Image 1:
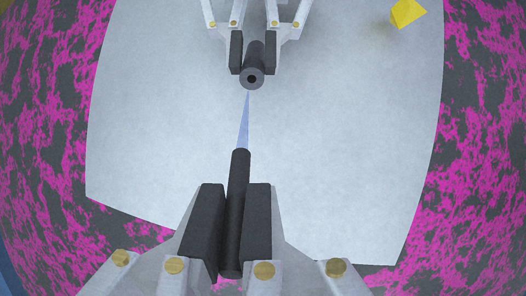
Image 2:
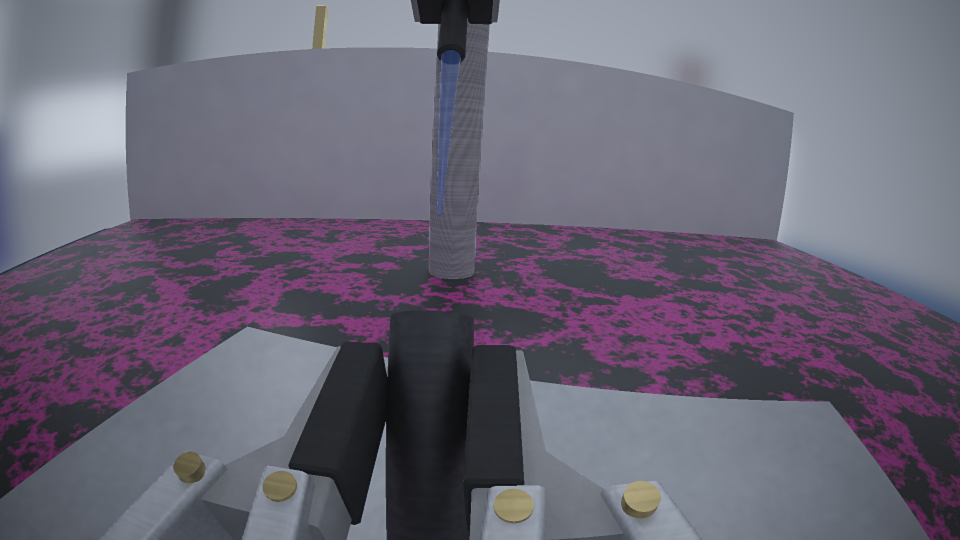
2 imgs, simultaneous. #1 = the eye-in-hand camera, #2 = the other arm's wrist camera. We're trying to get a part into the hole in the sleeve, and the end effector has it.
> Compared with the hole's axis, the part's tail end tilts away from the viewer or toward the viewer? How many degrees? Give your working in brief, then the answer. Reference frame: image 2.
Leading end at (439, 215)
50 mm back along its center line: (451, 51)
If it were straight, that would be at (451, 43)
The difference has a component of 8.2 px away from the viewer
At about 2.64 px/mm, that's 8.2 / 2.64 = 3.1 mm
Its tail end leans asin(3.1 / 50) = 4° that way, so its leading end points toward the viewer
Final answer: 4° away

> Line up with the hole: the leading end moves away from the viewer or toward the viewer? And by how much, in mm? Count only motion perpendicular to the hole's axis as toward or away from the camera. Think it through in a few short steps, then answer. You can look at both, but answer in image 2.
Image 2: leading end at (439, 215), hole at (432, 318)
Image 1: leading end at (248, 91), hole at (251, 79)
Let g be the gap along the axis, d the offset away from image 2's camera, and s the offset to the right in image 2
s ≈ 0.5 mm
In image 2 it looks 20.9 mm out along the axis: 0.98 g - 0.18 d = 20.9
In image 1 it looks 7.3 mm out along the axis: 0.41 g + 0.88 d + 0.25 s = 7.3
Solving: g = 21.0 mm, d = -1.6 mm
Final answer: 1.6 mm away
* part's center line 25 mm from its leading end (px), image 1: (245, 118)
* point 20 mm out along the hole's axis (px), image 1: (249, 93)
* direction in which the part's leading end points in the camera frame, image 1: [-0.01, -0.69, 0.73]
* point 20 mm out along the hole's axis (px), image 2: (436, 222)
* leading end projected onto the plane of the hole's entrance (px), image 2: (435, 317)
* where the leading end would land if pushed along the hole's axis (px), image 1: (250, 77)

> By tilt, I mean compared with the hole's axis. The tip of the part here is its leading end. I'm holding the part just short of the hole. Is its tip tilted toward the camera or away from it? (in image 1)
Toward the camera.
